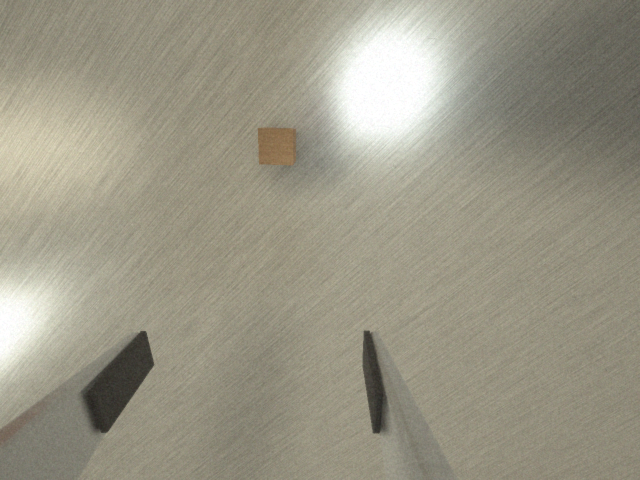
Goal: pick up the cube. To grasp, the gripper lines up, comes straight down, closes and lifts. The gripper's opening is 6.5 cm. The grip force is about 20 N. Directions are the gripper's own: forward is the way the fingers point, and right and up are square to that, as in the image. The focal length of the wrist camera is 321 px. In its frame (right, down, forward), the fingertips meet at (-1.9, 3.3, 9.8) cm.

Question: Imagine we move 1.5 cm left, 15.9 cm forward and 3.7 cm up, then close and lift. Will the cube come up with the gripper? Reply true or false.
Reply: true

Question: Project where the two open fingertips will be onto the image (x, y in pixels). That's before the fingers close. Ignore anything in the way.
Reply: (231, 161) and (319, 160)

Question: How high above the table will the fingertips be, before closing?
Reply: 1.4 cm

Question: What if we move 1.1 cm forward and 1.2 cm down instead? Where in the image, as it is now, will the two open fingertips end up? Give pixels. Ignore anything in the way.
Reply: (173, 355) and (358, 354)

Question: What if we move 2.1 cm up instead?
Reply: (136, 288) and (365, 287)

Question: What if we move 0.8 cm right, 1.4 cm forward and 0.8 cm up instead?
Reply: (189, 301) and (381, 301)

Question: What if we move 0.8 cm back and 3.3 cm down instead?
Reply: (159, 447) and (361, 448)
